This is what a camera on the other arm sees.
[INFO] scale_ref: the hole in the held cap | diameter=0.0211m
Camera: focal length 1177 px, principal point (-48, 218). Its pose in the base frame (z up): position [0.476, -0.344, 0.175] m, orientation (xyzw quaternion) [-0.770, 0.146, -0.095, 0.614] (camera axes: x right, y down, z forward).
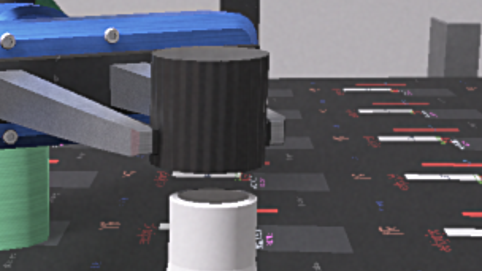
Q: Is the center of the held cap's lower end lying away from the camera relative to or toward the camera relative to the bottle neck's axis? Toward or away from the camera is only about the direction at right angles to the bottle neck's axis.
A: Away

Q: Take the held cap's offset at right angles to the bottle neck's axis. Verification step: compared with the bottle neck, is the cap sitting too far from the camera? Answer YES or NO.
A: YES

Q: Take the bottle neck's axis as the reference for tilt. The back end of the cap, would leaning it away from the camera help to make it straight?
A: Yes

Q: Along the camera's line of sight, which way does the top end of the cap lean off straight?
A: Toward the camera

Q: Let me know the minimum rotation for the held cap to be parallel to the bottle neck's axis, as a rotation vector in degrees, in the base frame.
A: [-2, 0, 0]

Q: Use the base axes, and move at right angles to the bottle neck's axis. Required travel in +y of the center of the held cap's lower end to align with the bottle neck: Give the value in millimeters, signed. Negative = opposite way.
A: -5.2

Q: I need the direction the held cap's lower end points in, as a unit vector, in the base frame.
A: [0.00, 0.03, -1.00]

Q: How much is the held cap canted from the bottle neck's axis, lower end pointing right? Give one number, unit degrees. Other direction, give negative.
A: -0.9

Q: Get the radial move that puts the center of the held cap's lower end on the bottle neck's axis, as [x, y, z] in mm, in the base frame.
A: [-1.4, -5.2, 0.0]
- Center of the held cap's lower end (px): (206, 161)
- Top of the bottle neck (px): (213, 196)
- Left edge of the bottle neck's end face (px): (169, 195)
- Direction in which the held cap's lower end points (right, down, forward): [0.03, 0.96, 0.26]
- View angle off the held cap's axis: 77.6 degrees
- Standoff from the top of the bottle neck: 7.1 mm
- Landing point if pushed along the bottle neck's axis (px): (206, 191)
